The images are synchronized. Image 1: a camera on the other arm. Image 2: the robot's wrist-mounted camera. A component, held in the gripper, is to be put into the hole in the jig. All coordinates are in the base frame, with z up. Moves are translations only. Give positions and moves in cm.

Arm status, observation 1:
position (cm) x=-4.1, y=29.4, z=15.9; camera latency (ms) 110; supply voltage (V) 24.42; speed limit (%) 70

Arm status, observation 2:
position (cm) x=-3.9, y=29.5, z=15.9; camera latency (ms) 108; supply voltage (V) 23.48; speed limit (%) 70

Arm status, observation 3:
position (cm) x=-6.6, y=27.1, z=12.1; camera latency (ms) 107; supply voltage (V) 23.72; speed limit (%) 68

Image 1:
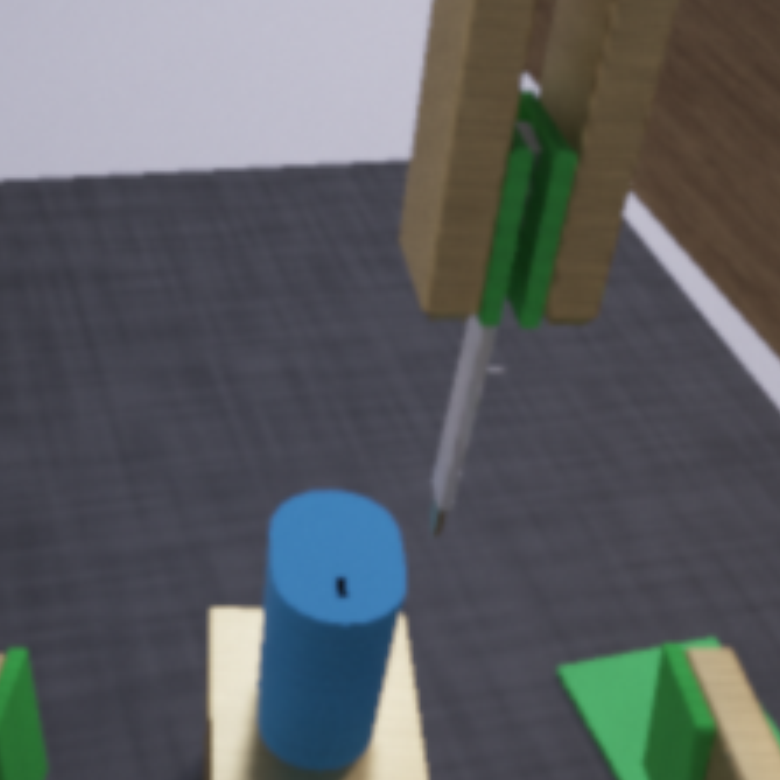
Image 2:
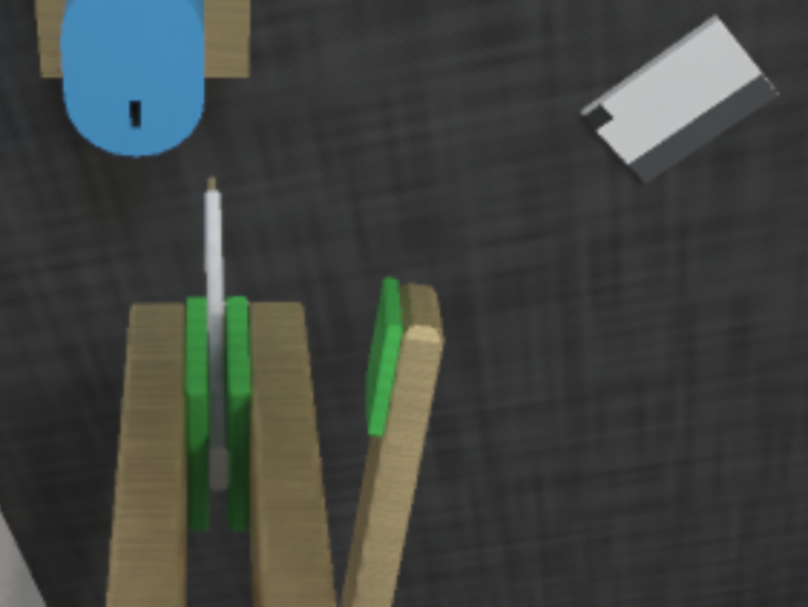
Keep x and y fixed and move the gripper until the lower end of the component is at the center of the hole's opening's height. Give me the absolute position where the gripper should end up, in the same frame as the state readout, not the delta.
x=-6.6, y=27.1, z=10.7
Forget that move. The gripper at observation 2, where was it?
x=-3.9, y=29.5, z=15.9
